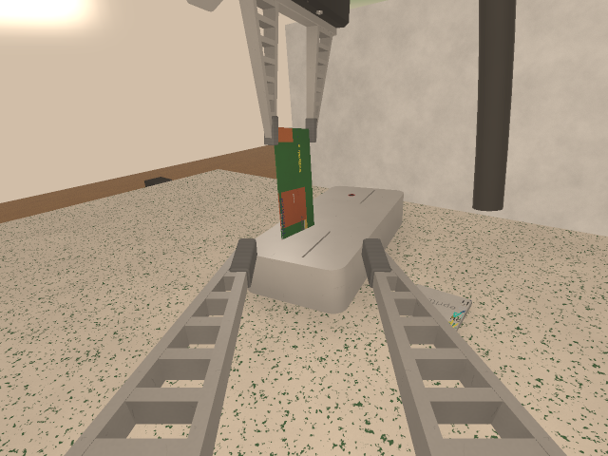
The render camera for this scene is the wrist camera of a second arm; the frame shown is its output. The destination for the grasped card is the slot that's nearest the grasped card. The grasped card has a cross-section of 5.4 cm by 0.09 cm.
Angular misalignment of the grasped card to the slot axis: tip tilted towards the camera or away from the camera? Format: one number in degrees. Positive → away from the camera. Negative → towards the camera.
-10
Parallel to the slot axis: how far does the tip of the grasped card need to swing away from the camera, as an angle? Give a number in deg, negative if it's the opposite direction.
10
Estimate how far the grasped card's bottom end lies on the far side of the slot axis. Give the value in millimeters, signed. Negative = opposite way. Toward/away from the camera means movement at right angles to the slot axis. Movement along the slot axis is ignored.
8
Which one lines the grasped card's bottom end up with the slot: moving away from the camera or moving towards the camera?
towards
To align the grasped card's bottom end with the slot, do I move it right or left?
right
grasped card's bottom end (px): (299, 231)
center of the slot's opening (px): (317, 243)
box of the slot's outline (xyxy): [302, 231, 331, 257]
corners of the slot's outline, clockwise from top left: (302, 256), (329, 231), (331, 231), (303, 257)
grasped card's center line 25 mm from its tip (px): (297, 203)
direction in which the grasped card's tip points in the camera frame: [0.06, 0.97, 0.22]
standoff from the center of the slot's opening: 8 mm
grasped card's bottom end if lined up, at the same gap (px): (317, 234)
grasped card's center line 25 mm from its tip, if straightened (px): (297, 204)
